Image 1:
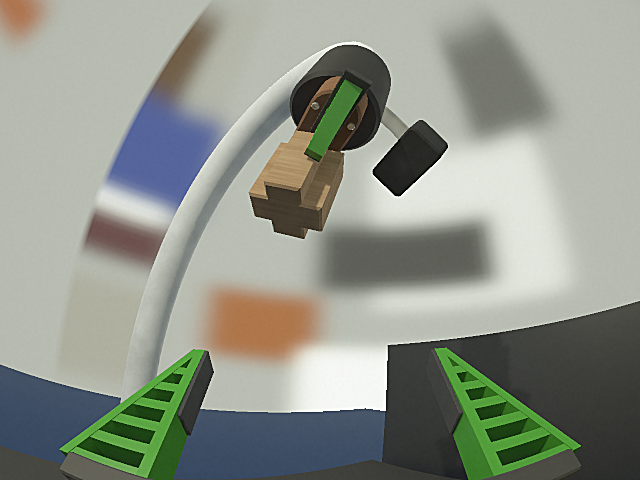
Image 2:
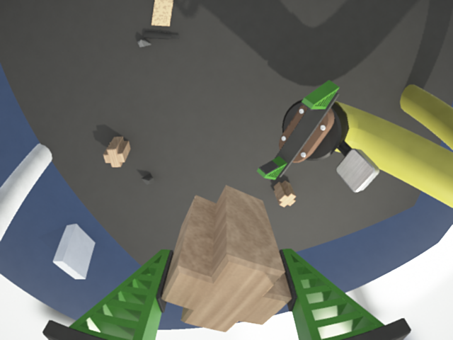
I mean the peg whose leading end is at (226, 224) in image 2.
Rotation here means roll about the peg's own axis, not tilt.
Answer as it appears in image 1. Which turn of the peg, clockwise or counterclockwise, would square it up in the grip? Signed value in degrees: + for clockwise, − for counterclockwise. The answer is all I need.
26
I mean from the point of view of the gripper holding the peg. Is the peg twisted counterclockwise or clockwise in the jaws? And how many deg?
26 degrees clockwise
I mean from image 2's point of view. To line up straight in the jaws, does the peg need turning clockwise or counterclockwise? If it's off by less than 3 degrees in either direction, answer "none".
Counterclockwise
